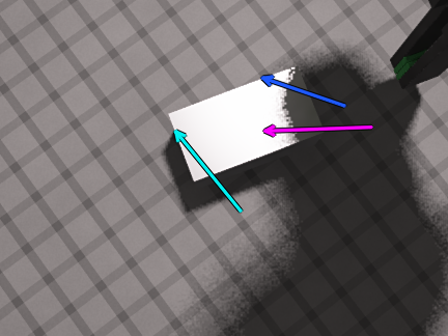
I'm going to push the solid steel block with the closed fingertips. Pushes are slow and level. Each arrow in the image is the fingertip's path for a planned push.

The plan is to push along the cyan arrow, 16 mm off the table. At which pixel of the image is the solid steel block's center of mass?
[245, 129]

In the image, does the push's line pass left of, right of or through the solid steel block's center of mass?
Left of it

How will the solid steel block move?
It slides, and turns clockwise by about 45° (seen from above).
